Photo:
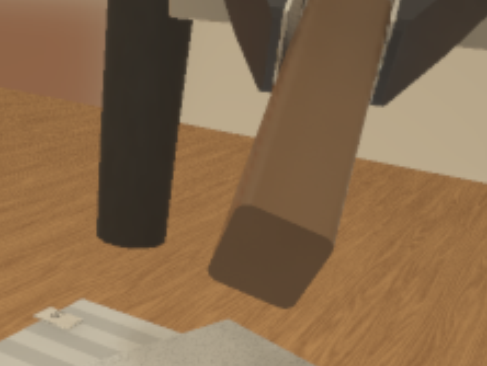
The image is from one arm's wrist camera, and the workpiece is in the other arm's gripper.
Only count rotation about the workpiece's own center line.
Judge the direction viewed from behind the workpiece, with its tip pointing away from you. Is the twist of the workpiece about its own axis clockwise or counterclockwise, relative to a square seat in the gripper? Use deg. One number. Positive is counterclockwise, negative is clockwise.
16.0
